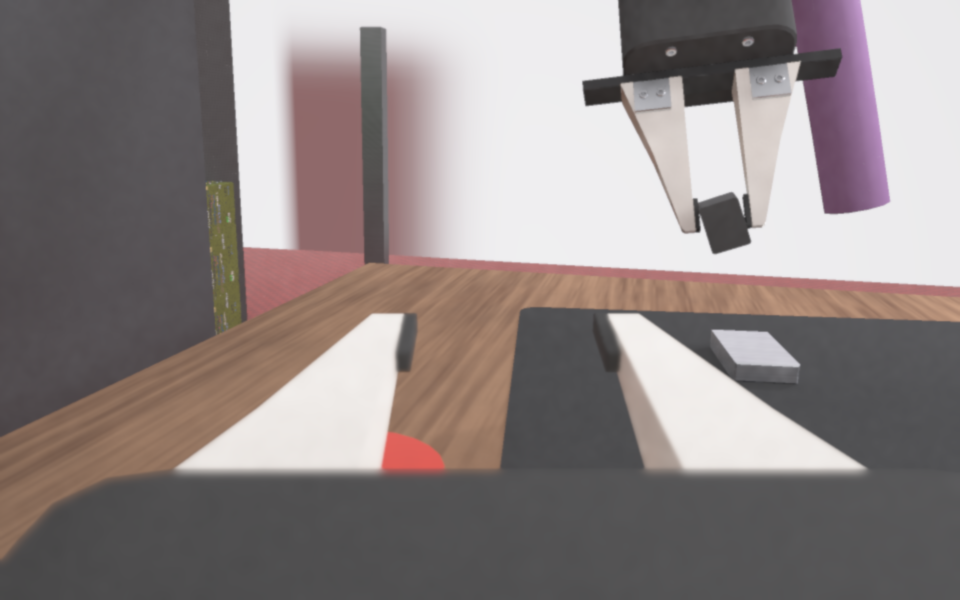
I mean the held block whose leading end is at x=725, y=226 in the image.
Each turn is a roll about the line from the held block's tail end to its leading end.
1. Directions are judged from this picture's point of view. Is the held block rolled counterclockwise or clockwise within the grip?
Counterclockwise

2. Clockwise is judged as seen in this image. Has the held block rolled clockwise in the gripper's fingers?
No
